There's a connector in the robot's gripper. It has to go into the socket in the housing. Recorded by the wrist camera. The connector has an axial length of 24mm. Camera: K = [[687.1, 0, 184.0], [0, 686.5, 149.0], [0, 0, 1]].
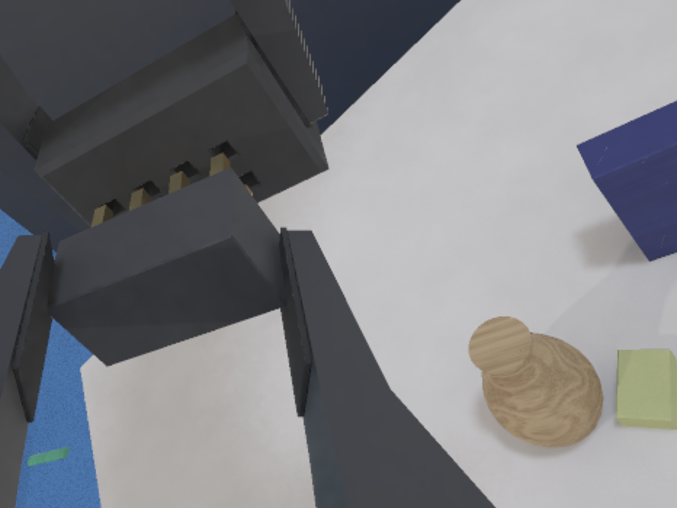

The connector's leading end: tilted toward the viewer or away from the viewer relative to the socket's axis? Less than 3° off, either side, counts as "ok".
ok
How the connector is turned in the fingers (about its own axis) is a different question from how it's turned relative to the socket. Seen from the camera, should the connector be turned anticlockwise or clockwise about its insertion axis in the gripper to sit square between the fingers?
Clockwise
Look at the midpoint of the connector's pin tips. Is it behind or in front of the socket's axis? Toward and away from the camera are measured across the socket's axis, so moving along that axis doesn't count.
In front
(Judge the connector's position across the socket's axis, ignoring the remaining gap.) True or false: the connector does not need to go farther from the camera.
False
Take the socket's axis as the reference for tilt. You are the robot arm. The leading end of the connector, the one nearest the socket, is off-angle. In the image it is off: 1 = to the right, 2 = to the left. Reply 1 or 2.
1
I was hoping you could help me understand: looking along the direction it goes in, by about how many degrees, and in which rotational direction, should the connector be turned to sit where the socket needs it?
2° counterclockwise
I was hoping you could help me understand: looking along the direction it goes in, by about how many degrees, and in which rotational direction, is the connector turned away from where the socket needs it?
2° clockwise
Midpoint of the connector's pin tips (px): [172, 201]
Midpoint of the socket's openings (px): [179, 196]
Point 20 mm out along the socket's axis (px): [178, 278]
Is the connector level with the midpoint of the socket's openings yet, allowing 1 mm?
No
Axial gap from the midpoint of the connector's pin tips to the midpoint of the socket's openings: 4 mm
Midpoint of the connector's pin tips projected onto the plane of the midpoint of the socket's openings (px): [173, 188]
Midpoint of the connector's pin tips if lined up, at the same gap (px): [179, 209]
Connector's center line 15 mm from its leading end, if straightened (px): [171, 263]
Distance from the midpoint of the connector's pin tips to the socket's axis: 2 mm
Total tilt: 3°
